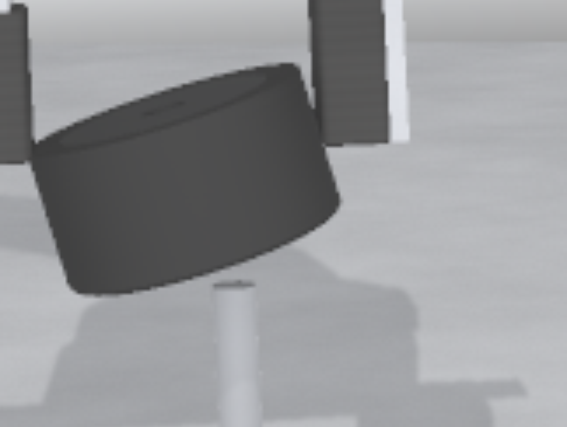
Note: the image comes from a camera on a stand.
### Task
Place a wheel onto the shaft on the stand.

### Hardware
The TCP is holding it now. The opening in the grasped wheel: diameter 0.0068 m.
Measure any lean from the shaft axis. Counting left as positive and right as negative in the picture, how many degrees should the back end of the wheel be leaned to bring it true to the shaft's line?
-14°
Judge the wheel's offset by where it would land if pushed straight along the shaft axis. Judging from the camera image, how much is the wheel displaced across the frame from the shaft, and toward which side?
3.7 mm toward the left
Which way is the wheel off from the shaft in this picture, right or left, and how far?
Left, 3.7 mm
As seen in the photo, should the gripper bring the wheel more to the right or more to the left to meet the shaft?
It should bring it more to the right.
